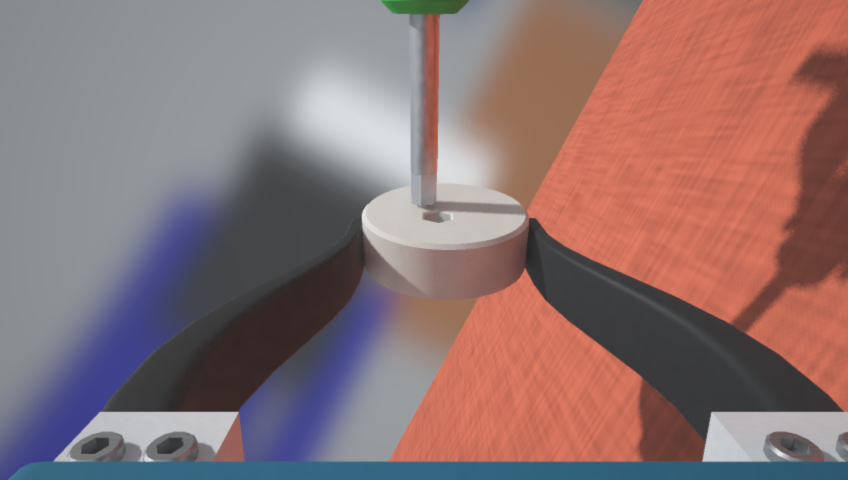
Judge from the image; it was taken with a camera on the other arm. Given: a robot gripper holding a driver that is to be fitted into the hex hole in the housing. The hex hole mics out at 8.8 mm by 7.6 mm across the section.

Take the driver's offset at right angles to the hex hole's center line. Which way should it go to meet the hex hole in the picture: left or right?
Right

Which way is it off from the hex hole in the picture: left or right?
Left

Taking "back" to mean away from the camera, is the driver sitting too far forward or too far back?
too far back

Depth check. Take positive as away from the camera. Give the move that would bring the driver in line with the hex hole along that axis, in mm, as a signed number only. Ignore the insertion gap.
-8

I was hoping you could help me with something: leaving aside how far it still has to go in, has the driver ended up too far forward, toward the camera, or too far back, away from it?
back

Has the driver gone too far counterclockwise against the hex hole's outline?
No

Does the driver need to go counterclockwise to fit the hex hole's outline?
Yes

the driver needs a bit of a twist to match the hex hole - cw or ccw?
ccw
